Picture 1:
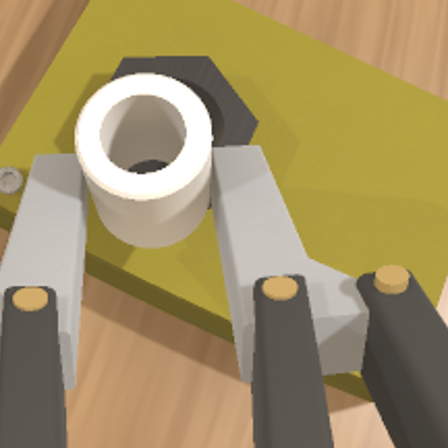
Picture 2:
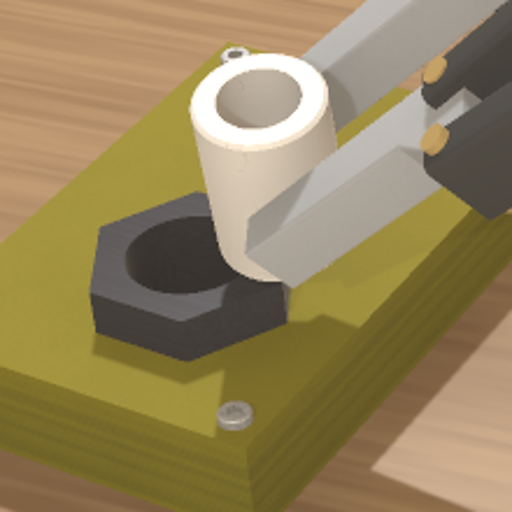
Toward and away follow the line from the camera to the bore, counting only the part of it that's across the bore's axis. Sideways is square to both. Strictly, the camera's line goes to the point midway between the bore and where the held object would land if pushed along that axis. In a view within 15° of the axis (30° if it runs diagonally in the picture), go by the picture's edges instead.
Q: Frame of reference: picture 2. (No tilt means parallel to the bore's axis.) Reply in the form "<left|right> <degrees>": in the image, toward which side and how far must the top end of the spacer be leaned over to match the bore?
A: right 3
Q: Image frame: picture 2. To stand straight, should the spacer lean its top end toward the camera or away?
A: away
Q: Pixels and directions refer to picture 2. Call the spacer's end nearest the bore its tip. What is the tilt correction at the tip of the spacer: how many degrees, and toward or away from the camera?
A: 10° toward the camera
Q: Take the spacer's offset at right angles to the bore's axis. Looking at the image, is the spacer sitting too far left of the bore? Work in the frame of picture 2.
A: No
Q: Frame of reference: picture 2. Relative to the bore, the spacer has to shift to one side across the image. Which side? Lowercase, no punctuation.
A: left
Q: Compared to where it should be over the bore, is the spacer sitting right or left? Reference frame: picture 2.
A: right
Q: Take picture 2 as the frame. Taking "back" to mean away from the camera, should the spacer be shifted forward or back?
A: back
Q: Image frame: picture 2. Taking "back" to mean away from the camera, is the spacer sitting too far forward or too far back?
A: too far forward
